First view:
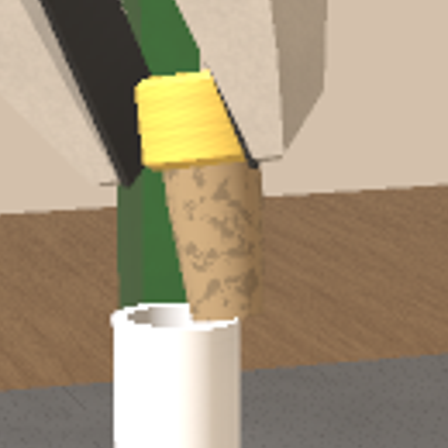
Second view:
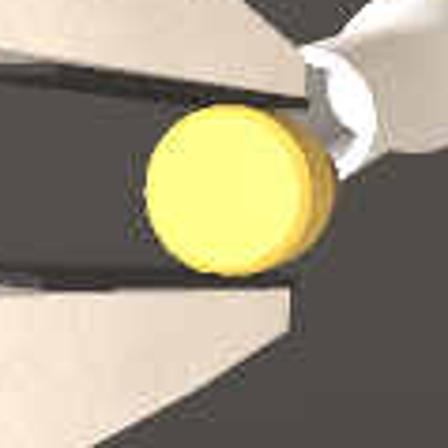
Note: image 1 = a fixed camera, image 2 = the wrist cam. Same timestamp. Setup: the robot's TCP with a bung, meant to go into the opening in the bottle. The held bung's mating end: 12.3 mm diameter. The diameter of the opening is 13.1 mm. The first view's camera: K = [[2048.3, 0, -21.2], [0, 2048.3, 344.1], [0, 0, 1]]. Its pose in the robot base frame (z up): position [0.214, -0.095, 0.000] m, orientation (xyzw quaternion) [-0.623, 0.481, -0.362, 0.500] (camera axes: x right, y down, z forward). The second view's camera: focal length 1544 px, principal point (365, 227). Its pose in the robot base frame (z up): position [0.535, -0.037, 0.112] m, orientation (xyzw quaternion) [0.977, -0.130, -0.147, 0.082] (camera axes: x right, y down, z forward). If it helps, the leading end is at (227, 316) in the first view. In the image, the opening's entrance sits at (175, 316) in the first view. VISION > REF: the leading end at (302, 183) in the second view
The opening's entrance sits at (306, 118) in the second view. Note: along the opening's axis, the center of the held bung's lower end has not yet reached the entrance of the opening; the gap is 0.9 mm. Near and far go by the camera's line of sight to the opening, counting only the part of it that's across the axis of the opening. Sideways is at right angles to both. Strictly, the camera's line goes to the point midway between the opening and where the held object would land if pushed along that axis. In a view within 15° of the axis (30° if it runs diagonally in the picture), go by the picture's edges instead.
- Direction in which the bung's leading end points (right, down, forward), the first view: [0.12, 0.99, 0.11]
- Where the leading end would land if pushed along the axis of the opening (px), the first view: (227, 322)
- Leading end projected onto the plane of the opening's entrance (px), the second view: (304, 182)

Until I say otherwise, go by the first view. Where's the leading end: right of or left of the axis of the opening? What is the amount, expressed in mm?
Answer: 7 mm right

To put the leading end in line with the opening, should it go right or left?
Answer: Left
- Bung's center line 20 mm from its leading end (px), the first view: (211, 163)
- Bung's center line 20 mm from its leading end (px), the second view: (256, 188)
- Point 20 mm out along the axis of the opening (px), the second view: (250, 142)

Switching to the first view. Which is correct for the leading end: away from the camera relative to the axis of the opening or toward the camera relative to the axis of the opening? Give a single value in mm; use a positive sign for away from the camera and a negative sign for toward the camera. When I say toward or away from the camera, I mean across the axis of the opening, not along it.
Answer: -4

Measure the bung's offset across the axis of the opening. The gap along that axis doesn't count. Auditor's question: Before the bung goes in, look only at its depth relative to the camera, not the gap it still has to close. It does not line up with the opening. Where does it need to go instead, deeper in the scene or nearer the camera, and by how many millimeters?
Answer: Deeper in the scene, 4 mm

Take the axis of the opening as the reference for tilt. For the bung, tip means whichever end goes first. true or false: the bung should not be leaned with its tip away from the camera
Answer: false

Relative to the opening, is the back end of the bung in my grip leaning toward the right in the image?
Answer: No

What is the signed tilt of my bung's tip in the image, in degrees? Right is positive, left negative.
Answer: 6°

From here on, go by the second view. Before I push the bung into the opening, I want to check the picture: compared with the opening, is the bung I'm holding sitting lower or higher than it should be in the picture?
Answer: lower

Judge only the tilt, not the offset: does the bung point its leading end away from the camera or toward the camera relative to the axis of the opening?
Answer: Away

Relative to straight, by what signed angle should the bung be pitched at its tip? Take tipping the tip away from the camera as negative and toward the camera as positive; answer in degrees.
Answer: +7°
